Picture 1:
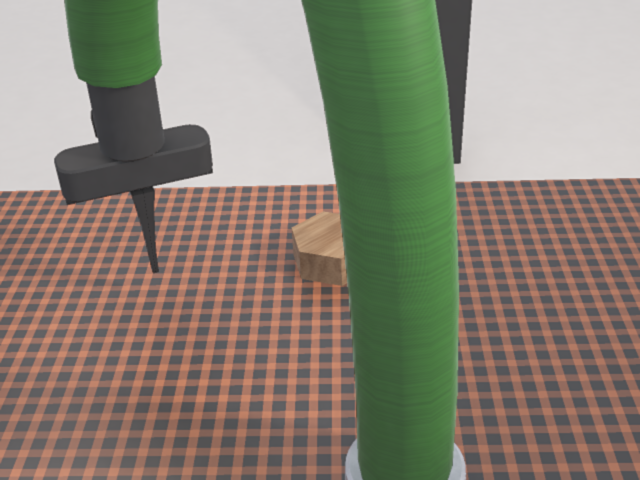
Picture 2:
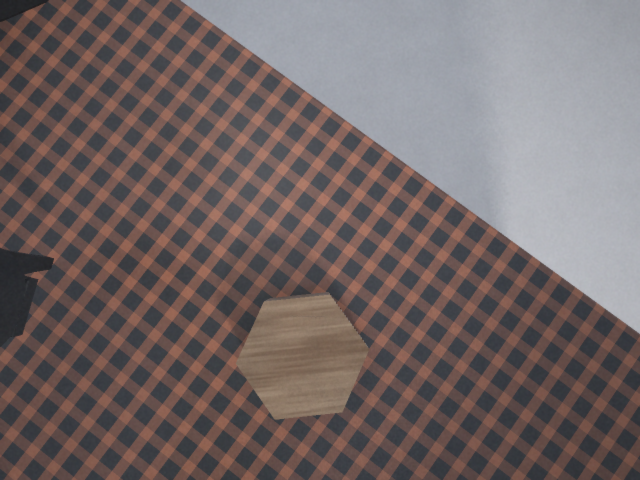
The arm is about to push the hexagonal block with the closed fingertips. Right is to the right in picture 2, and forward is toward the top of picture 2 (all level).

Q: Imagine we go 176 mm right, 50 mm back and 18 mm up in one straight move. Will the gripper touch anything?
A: No.
